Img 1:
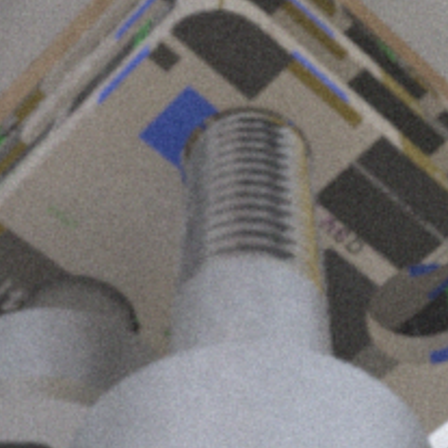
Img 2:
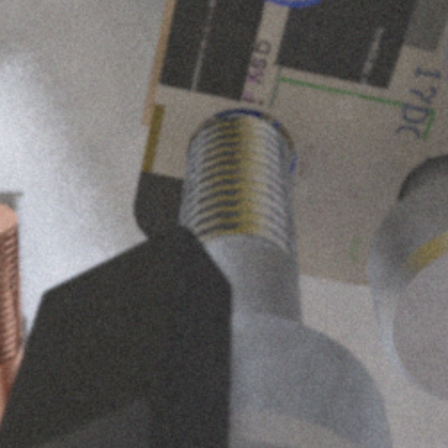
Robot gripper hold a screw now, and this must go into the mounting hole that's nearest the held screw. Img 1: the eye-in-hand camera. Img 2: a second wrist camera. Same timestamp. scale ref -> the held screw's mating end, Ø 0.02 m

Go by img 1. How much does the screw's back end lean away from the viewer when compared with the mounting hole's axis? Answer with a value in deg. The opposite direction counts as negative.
0
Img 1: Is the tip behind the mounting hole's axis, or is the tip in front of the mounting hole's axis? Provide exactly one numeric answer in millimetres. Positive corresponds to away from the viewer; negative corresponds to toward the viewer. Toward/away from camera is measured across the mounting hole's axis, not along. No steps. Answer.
-0.3
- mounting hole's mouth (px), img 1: (246,166)
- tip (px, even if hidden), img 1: (250,165)
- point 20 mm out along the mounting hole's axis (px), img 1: (247,234)
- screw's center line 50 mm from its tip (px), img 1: (250,372)
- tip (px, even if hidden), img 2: (238,156)
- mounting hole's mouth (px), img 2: (241,157)
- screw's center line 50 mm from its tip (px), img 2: (235,330)
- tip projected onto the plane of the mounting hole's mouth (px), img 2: (238,156)
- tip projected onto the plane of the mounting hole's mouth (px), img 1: (250,164)
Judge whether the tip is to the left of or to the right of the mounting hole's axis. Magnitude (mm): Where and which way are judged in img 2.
left, 0.6 mm
